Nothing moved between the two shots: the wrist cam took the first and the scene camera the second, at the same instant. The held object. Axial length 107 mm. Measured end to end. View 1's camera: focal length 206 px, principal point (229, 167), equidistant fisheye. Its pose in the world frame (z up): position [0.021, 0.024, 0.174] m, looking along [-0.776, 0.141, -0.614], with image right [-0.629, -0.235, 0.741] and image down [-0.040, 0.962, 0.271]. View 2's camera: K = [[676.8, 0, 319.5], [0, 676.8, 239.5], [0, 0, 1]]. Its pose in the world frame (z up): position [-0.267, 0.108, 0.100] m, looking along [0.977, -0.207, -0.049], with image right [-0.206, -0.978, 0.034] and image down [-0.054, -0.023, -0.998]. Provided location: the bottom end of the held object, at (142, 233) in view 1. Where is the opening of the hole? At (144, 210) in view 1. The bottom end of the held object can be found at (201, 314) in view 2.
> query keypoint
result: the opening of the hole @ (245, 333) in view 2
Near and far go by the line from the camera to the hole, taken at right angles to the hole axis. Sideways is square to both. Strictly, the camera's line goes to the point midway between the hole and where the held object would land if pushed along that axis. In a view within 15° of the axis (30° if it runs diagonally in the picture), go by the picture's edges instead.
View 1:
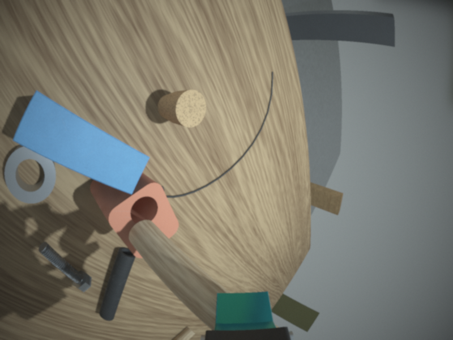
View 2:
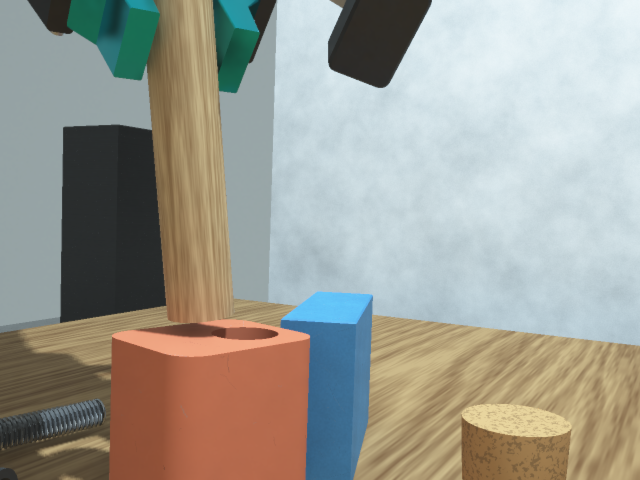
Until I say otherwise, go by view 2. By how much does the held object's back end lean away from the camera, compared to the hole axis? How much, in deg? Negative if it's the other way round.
-3
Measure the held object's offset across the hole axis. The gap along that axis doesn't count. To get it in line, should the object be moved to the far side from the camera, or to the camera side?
To the camera side, 2 mm.
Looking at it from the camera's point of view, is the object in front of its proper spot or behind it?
behind
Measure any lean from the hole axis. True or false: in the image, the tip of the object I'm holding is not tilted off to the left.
True
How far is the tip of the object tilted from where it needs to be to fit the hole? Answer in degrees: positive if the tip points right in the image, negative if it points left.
+6°
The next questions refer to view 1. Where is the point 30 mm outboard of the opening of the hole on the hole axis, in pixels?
(167, 232)
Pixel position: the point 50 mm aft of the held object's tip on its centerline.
(188, 281)
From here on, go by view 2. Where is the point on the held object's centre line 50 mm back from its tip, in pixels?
(189, 162)
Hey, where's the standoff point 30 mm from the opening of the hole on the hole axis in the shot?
(247, 242)
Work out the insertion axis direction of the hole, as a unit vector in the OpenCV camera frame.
[-0.03, 1.00, 0.05]
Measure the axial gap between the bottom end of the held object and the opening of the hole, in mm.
6 mm
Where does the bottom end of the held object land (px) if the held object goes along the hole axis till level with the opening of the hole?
(200, 331)
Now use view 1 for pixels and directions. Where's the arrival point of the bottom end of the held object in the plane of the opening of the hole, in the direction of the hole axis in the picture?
(139, 229)
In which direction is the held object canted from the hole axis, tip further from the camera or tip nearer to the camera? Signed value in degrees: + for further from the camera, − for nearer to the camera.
-6
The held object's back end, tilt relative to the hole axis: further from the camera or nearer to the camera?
Further
